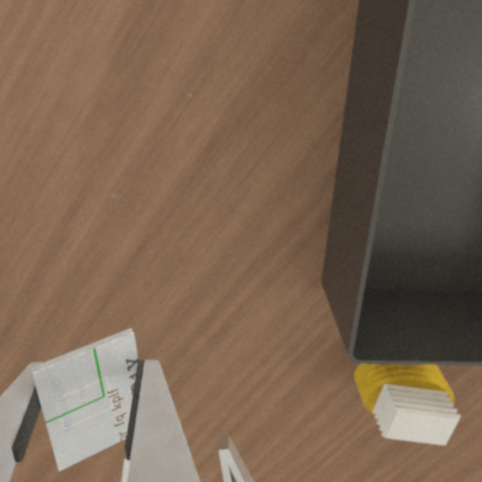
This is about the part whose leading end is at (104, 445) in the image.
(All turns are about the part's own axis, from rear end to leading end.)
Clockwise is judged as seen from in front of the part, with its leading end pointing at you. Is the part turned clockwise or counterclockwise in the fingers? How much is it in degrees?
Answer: 26.8 degrees clockwise
